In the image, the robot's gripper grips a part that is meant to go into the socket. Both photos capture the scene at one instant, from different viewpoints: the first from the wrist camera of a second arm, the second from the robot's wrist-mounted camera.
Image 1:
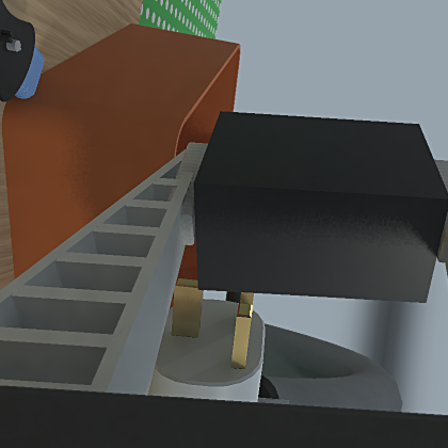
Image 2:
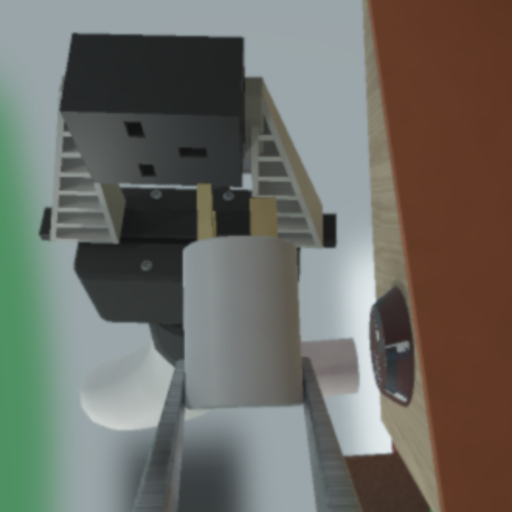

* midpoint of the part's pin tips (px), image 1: (215, 284)
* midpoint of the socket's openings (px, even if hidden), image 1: (298, 245)
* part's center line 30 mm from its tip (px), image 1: (207, 368)
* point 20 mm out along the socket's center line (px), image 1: (294, 302)
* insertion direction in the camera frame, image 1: [0.06, -0.86, -0.51]
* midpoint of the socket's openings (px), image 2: (170, 152)
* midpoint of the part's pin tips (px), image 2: (238, 199)
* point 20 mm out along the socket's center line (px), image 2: (165, 206)
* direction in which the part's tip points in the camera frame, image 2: [-0.03, -0.99, 0.13]
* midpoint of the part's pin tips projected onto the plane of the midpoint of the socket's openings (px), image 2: (241, 143)
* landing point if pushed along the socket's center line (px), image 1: (214, 228)

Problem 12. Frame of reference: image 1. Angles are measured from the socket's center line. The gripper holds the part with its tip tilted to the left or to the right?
The tip is tilted to the right.

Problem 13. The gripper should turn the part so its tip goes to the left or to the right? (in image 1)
So the tip goes to the left.

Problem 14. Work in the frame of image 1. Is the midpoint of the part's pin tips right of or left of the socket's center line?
left

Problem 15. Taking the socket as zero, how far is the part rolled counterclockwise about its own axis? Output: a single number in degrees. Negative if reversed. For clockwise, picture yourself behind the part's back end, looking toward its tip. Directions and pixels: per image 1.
-1.1

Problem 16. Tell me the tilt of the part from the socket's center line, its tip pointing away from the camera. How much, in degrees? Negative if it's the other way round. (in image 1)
9.5

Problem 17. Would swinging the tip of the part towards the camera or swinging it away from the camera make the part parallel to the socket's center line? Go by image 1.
towards

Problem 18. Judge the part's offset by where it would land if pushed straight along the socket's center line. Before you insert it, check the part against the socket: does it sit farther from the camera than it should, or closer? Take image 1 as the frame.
Farther

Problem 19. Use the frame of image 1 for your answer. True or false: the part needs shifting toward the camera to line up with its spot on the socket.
True
